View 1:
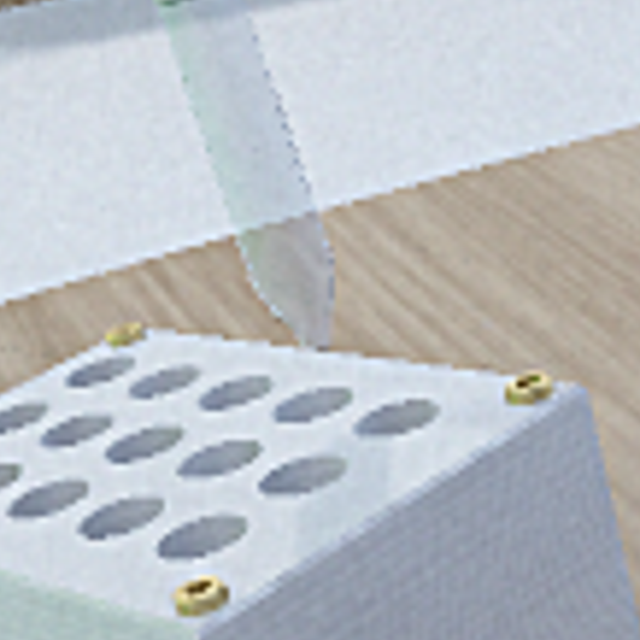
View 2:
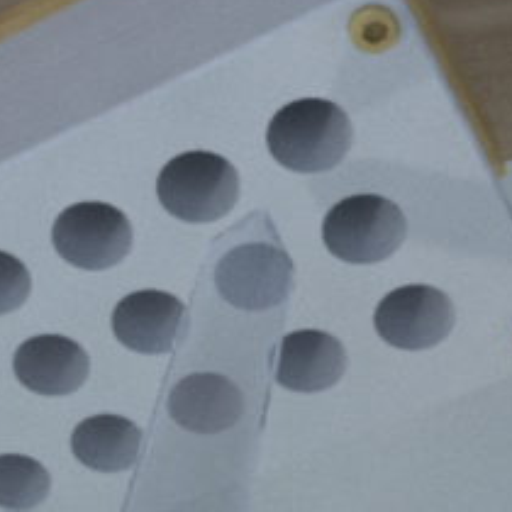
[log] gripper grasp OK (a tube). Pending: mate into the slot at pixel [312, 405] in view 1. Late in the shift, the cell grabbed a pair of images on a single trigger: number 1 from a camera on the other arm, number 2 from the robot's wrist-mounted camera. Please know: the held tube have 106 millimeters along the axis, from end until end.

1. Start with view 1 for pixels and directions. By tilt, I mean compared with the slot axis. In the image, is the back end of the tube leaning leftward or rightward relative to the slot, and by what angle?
Leftward, 4°

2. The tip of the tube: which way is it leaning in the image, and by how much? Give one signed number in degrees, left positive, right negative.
-4°

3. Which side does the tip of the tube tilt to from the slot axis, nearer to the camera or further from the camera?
Nearer

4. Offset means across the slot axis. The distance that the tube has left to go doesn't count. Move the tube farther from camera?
Yes

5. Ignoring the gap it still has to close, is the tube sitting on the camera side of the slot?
Yes

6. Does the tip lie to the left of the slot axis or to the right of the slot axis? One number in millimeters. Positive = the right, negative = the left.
3.3

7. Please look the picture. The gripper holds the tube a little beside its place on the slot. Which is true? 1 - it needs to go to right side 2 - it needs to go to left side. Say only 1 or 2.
2

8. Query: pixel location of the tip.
(321,349)

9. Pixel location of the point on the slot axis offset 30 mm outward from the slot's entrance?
(259,211)

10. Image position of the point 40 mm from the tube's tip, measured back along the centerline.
(227,80)

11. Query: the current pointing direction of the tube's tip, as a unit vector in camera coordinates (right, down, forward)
[0.31, 0.93, 0.19]

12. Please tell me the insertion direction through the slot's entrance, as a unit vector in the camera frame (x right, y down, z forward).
[0.19, 0.89, 0.42]

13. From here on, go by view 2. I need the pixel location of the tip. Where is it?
(260,217)

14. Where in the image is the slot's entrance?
(198,187)

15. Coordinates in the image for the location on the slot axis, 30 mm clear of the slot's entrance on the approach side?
(210,329)

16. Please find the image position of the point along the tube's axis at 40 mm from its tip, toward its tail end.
(199,454)

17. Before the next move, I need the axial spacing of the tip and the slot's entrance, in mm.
10.4 mm

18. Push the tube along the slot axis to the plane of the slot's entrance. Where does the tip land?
(253,175)

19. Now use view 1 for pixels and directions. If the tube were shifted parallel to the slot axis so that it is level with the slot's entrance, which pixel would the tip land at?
(339,416)
